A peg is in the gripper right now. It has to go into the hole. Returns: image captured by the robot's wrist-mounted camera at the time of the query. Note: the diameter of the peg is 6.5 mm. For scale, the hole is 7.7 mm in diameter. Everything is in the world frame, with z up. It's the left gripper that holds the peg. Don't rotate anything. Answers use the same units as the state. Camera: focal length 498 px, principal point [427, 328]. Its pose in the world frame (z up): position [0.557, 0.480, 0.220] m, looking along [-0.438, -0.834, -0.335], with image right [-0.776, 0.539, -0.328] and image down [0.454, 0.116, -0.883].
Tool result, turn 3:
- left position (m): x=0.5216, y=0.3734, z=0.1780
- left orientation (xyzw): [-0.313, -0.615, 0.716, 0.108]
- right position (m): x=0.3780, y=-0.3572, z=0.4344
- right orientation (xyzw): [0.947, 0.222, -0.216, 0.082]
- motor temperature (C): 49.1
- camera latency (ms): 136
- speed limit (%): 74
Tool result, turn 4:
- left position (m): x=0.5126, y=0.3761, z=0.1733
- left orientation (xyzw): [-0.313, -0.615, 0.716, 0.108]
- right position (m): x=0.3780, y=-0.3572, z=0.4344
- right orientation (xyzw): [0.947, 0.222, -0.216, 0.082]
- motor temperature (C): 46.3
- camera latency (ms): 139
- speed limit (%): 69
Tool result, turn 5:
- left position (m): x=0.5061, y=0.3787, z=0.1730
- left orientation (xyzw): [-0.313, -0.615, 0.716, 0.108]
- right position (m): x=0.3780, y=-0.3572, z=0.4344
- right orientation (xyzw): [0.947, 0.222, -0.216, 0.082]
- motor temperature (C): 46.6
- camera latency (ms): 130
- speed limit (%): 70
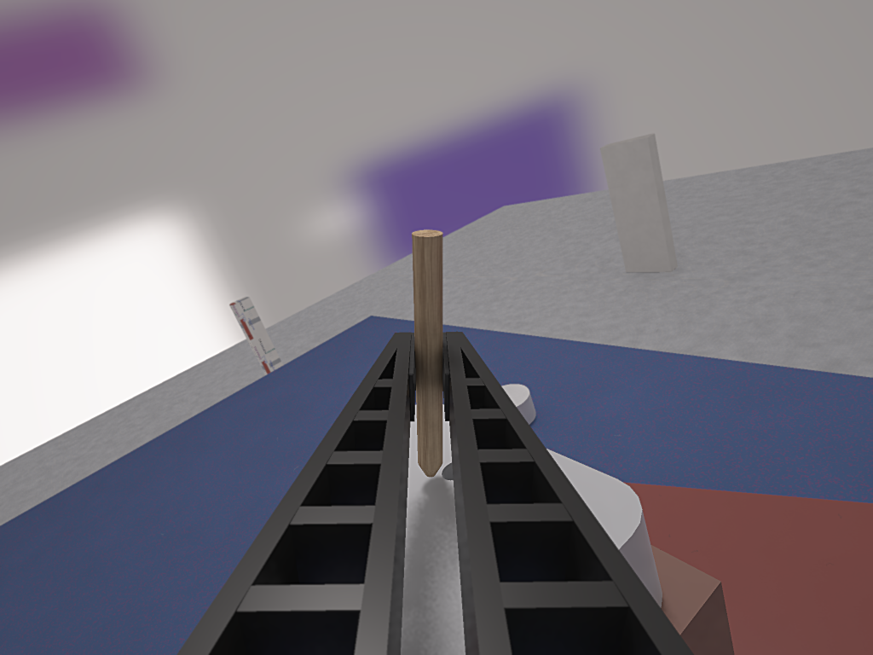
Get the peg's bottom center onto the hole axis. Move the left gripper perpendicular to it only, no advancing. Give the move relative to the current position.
x=-0.0059, y=0.0025, z=0.0000
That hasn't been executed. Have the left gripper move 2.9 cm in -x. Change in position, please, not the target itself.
x=-0.0290, y=0.0000, z=0.0000
